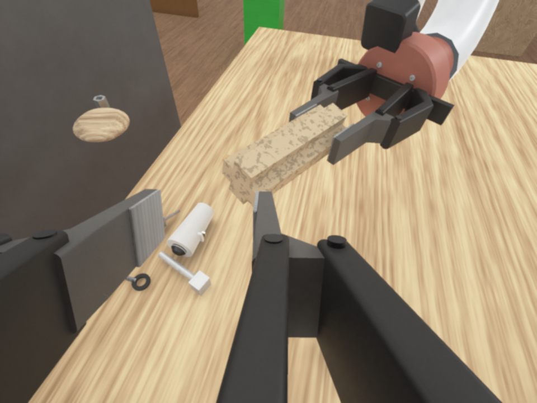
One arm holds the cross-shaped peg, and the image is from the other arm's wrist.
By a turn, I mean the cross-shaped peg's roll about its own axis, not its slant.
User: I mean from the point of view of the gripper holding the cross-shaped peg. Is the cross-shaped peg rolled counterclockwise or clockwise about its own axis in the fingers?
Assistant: counterclockwise
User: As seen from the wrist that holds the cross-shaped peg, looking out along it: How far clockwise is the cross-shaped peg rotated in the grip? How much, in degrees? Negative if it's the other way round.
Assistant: -15
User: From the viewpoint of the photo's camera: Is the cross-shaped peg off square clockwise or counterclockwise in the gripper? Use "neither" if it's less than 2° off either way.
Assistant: clockwise
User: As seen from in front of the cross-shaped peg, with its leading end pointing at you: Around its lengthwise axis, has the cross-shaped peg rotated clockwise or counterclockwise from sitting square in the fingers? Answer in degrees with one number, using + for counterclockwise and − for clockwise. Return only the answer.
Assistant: -15
